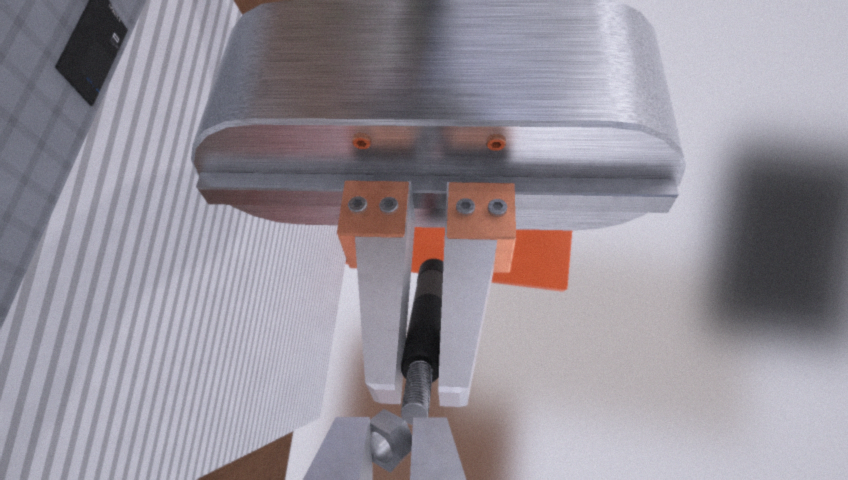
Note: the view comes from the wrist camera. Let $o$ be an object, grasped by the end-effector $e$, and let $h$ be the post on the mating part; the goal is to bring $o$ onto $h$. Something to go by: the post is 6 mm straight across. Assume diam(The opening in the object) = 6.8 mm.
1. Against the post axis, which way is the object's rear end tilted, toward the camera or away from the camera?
away
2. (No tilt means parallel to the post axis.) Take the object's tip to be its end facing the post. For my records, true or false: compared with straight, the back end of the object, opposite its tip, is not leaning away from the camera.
False
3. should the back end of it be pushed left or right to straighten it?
right
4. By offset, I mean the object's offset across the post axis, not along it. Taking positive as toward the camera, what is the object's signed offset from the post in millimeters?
-1 mm
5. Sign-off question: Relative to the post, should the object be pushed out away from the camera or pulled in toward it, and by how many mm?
In toward the camera, 1 mm
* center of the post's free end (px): (414, 414)
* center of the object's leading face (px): (395, 432)
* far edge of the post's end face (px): (412, 425)
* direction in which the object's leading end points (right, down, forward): [0.61, -0.30, 0.74]
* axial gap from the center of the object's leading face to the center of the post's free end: 5 mm
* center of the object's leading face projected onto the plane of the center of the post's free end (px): (398, 415)
